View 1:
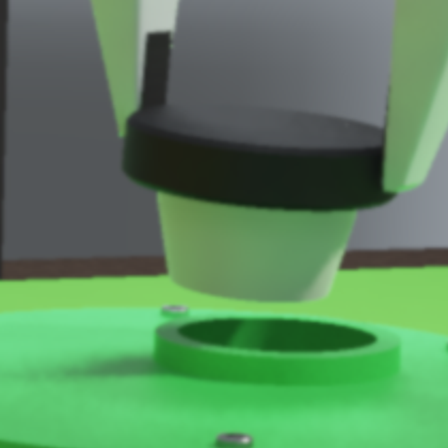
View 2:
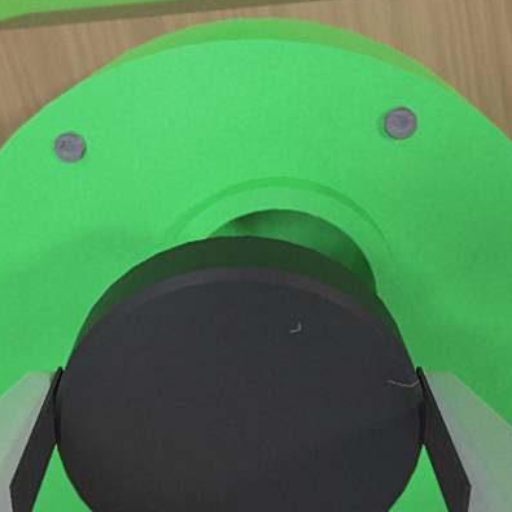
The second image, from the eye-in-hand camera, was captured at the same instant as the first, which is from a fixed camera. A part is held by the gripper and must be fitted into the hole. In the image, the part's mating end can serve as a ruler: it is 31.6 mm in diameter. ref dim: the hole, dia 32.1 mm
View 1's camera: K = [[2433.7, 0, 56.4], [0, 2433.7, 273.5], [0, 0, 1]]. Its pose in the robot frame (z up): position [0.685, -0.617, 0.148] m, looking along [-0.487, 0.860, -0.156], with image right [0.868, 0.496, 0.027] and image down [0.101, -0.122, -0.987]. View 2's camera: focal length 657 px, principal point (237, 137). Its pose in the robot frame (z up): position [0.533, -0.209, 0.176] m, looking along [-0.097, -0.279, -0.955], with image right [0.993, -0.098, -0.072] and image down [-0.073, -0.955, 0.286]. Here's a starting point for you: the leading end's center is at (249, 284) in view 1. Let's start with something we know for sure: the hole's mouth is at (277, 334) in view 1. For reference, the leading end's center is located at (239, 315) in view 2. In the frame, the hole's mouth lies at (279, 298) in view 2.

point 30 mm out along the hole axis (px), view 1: (285, 147)
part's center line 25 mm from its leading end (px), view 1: (263, 131)
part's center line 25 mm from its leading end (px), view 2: (239, 432)
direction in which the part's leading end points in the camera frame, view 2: [0.00, -0.30, 0.95]
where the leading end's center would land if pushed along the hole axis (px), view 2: (242, 291)
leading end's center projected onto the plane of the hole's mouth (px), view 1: (247, 328)
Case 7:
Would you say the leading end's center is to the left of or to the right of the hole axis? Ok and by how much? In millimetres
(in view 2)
left, 6.2 mm
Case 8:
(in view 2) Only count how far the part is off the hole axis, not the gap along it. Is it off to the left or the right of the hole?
left
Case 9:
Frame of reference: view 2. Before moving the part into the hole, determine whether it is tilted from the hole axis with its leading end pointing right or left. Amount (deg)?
left, 4 degrees
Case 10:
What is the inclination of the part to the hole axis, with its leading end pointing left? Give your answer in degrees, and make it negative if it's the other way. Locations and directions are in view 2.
4
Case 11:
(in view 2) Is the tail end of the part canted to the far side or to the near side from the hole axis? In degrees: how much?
far side, 1 degree
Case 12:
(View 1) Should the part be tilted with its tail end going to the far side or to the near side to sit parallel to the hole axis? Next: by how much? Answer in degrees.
far side, 3 degrees
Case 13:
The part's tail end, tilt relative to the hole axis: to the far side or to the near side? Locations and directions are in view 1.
near side
